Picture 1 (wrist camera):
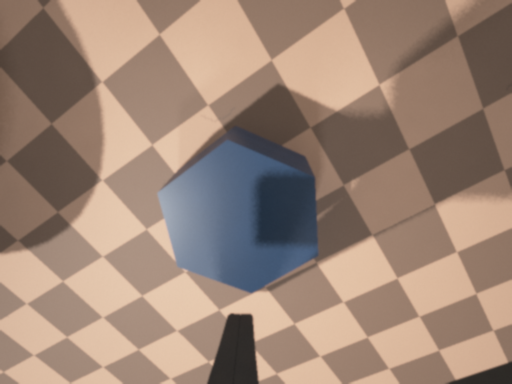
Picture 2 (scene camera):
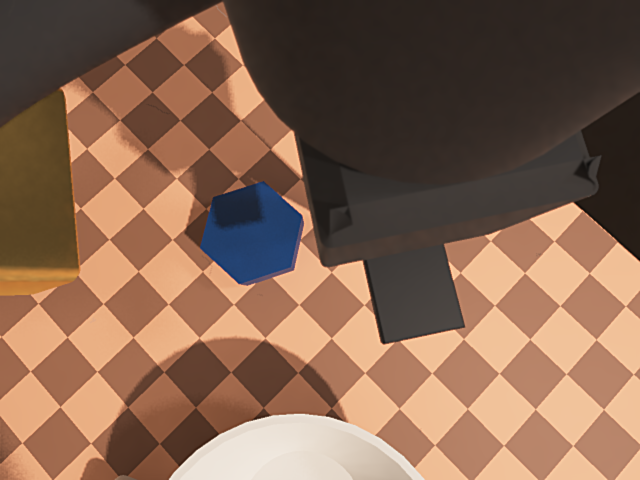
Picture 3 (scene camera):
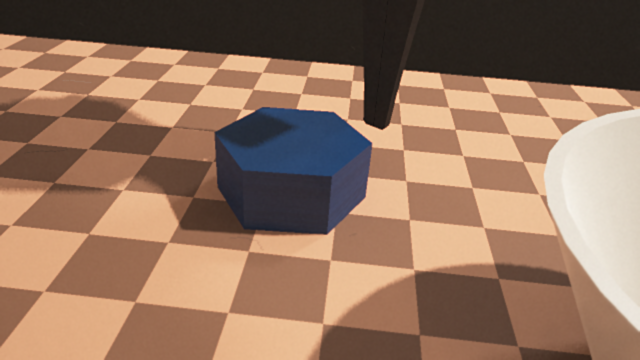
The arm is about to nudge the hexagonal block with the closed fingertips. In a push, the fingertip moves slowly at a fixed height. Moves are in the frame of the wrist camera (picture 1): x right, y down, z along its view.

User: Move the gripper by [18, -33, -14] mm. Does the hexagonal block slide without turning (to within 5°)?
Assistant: No
